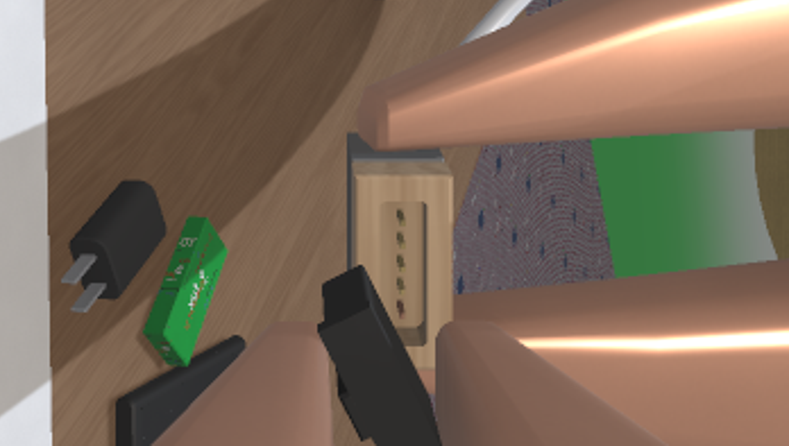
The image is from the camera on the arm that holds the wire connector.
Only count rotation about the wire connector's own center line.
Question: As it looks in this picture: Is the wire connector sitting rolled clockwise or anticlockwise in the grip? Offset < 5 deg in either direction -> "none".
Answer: anticlockwise
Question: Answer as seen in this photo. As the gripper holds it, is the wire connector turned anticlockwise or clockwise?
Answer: anticlockwise
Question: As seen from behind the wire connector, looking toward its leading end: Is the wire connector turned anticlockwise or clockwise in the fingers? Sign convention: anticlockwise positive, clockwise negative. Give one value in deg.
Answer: +26
